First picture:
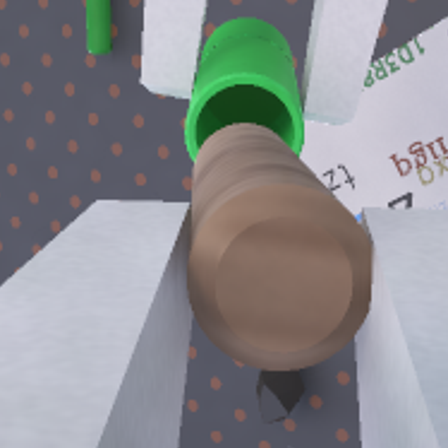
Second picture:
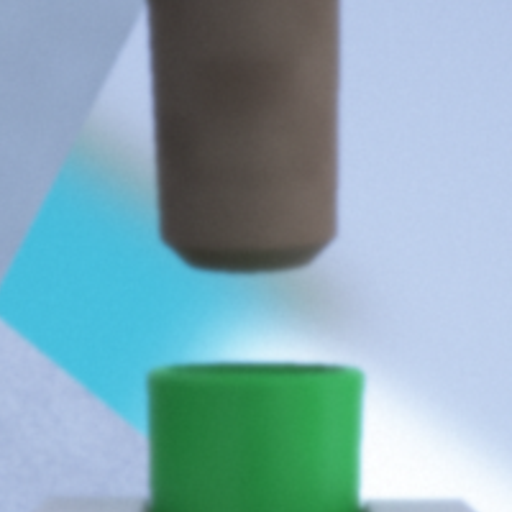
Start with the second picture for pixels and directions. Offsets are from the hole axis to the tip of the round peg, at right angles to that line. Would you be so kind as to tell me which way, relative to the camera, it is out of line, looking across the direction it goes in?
Away from the camera
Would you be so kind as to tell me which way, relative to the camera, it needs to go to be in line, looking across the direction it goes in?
Toward the camera
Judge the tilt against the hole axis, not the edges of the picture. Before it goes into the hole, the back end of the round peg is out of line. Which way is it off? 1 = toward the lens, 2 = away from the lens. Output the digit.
1
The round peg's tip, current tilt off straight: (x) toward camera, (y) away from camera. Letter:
y
